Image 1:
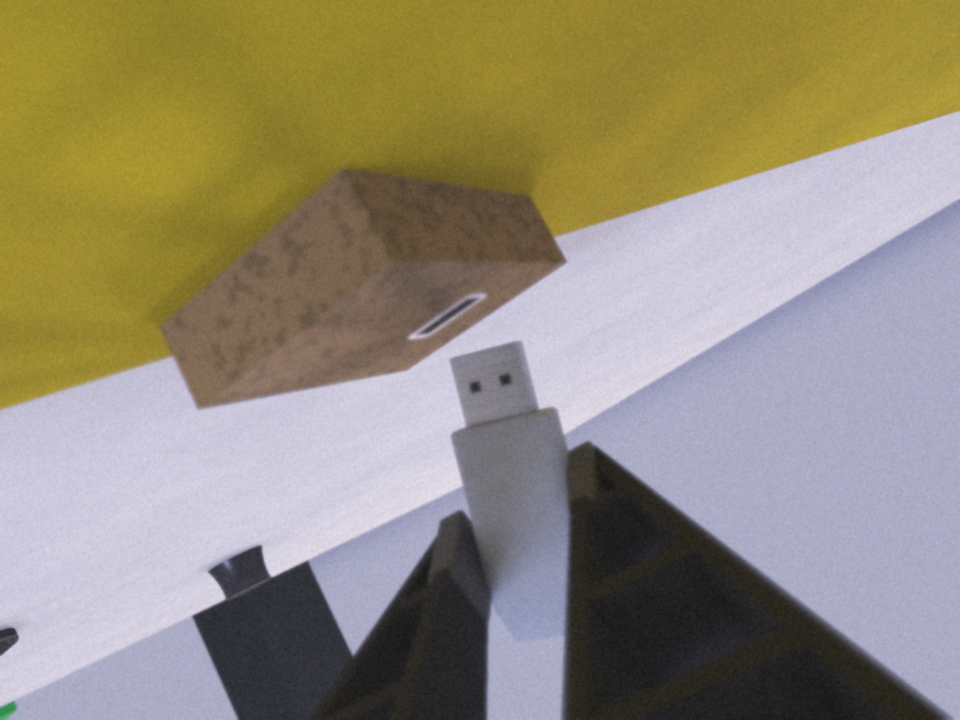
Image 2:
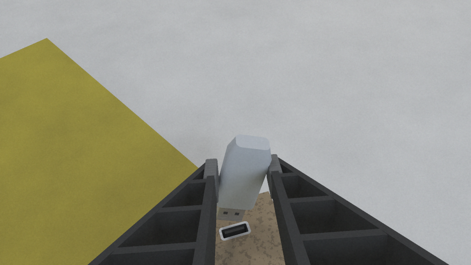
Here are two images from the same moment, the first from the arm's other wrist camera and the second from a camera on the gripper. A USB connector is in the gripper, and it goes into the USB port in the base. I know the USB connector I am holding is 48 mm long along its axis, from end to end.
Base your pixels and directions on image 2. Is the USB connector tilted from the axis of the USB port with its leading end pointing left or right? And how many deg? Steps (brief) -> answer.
Leading end at [228, 216]
30 mm back along its center line: [242, 173]
If it were straight, that would be at [223, 177]
The difference has a component of 19.5 px right
At about 2.42 px/mm, that's 19.5 / 2.42 = 8.1 mm
Its back end leans asin(8.1 / 30) = 16° that way, so its leading end points left
Answer: left, 16°
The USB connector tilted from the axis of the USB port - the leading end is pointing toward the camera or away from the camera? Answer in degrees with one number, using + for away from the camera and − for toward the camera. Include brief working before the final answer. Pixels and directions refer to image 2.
Leading end at [228, 216]
30 mm back along its center line: [242, 173]
If it were straight, that would be at [223, 177]
The difference has a component of 3.1 px away from the camera
At about 1.91 px/mm, that's 3.1 / 1.91 = 1.6 mm
Its back end leans asin(1.6 / 30) = 3° that way, so its leading end points toward the camera
Answer: -3
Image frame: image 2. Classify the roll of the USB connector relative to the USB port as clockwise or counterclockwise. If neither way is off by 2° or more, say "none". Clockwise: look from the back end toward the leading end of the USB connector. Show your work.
Across its leading end, its midline runs from [215, 215] to [241, 218]
Matched to the USB port, that would run from [216, 218] to [240, 215]
So it's rolled about 13° clockwise
Answer: clockwise
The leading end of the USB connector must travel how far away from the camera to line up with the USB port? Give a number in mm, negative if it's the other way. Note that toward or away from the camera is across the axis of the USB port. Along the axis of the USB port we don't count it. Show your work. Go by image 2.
Image 2: leading end at [228, 216], USB port at [234, 230]
Image 1: leading end at [485, 349], USB port at [447, 316]
Let g be the gap along the axis, d the offset away from image 2's camera, and s the offset to the right in image 2
s ≈ -2.1 mm
In image 2 it looks 6.5 mm out along the axis: 0.51 g + 0.86 d + 0.01 s = 6.5
In image 1 it looks 7.8 mm out along the axis: 0.98 g + 0.21 d + 0.07 s = 7.8
Solving: g = 7.4 mm, d = 3.2 mm
Answer: -3.2
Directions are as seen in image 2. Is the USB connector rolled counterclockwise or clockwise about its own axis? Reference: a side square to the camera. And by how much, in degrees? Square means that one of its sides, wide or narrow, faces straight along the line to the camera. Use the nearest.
counterclockwise, 17°
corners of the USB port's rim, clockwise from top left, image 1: [413, 335], [467, 298], [481, 297], [428, 333]
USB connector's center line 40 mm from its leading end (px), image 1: [544, 582]
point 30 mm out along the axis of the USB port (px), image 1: [532, 478]
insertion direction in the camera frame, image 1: [-0.46, -0.87, 0.16]
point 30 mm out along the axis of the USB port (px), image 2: [230, 193]
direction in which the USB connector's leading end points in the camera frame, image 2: [-0.21, 0.74, 0.64]
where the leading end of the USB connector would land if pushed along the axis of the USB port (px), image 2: [229, 225]
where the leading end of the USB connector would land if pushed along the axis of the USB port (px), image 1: [464, 310]
